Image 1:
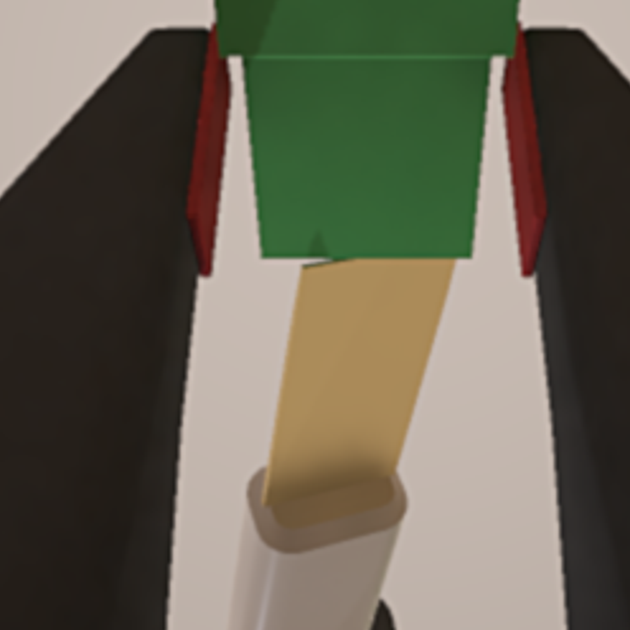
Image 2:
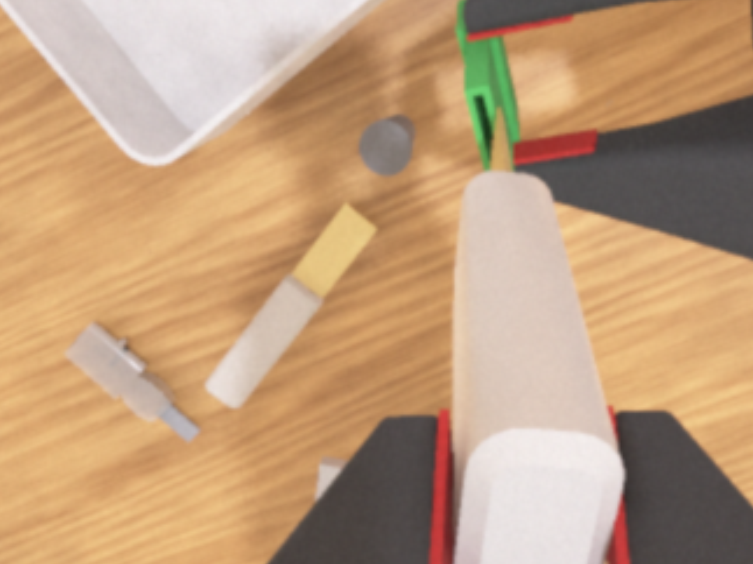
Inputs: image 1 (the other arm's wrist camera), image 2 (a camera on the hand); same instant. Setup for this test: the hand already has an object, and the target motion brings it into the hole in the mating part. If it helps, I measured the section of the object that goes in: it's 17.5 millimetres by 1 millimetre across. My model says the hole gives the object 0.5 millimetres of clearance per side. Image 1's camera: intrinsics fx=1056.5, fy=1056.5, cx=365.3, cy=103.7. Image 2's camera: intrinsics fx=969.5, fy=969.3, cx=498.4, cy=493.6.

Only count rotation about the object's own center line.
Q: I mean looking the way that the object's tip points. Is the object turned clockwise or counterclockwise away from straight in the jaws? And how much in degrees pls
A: clockwise, 9°
